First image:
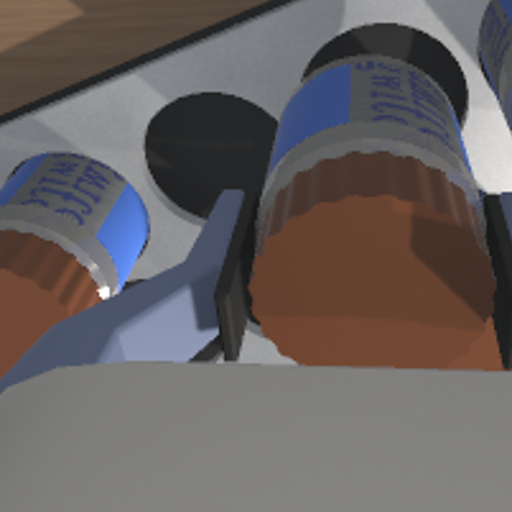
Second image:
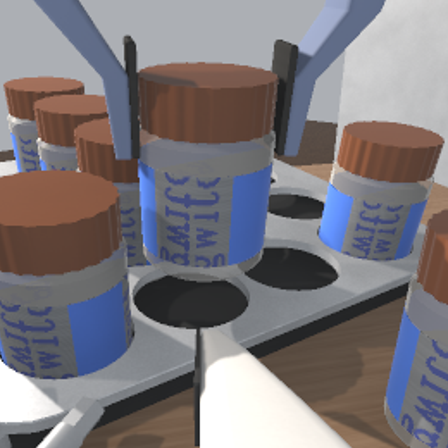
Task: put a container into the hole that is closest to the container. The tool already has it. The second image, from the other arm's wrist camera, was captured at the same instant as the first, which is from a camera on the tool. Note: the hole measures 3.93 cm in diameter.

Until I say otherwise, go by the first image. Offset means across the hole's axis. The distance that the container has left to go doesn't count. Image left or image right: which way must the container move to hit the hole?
Image right
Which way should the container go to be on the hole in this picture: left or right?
right
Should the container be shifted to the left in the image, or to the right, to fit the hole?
It should be shifted to the right.
